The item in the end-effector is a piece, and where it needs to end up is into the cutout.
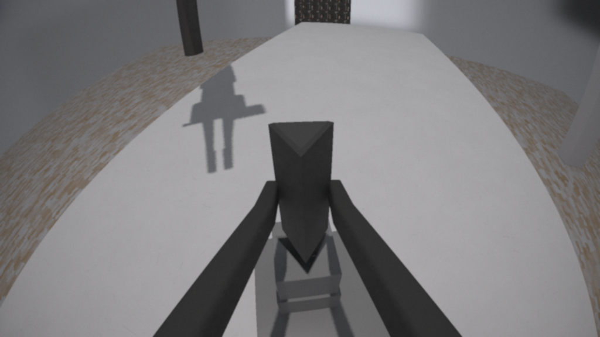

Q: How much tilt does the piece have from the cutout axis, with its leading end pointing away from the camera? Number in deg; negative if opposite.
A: -1
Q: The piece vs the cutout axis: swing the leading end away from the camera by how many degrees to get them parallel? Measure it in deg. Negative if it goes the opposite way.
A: 1
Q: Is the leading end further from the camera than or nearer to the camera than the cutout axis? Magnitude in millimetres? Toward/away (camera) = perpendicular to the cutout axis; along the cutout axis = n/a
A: 4 mm nearer
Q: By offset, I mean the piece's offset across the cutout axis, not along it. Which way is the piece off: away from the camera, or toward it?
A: toward
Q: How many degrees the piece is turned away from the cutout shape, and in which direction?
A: 7° clockwise
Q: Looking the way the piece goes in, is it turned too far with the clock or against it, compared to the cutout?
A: With it
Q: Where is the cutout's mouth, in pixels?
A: (304, 246)
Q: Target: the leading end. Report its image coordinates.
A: (305, 241)
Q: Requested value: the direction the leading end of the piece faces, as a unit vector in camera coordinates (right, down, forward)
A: [0.03, 0.77, 0.63]
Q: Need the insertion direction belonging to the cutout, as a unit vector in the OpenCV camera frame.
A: [0.02, 0.76, 0.65]
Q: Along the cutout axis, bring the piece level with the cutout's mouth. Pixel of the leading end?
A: (305, 253)
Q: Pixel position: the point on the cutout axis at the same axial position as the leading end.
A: (303, 234)
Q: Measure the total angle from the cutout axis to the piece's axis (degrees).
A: 1
